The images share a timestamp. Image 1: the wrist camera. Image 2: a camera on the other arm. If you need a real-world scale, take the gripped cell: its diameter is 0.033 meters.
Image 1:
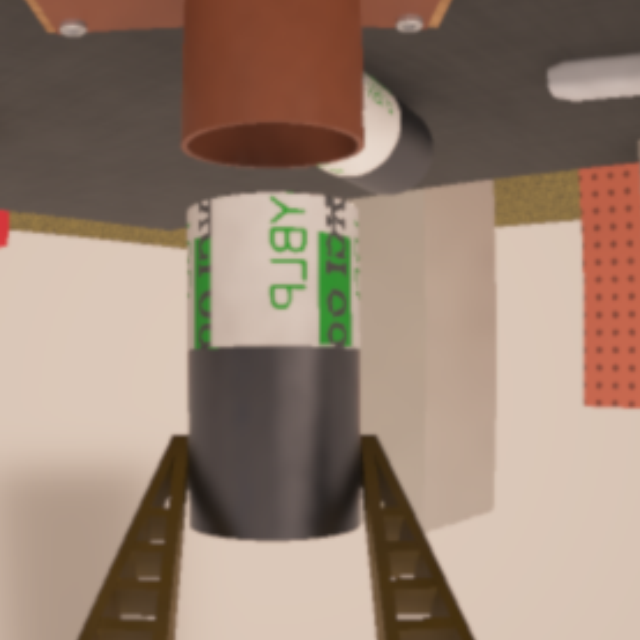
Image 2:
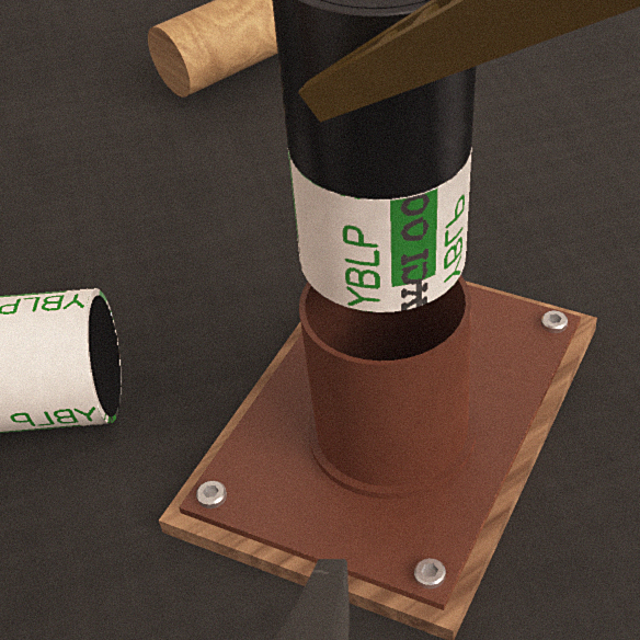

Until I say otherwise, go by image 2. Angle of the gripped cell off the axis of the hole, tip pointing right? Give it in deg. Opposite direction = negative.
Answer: -1
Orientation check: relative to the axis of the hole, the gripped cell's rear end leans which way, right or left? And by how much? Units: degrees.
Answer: Right, 1°
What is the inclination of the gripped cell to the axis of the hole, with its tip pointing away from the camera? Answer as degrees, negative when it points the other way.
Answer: 1
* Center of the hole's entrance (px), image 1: (272, 147)
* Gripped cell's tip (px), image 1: (272, 210)
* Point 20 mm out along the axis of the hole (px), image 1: (273, 246)
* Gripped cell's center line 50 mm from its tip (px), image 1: (274, 469)
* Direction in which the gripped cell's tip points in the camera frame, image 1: [-0.01, -1.00, -0.02]
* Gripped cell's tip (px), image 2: (382, 255)
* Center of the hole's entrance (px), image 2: (385, 302)
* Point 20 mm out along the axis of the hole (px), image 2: (381, 227)
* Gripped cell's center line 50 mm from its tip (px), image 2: (376, 22)
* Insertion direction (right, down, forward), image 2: [0.01, 0.64, 0.77]
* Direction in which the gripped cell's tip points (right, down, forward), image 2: [-0.01, 0.63, 0.78]
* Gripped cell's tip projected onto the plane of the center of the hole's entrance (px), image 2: (385, 302)
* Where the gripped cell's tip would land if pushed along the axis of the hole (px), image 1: (272, 147)
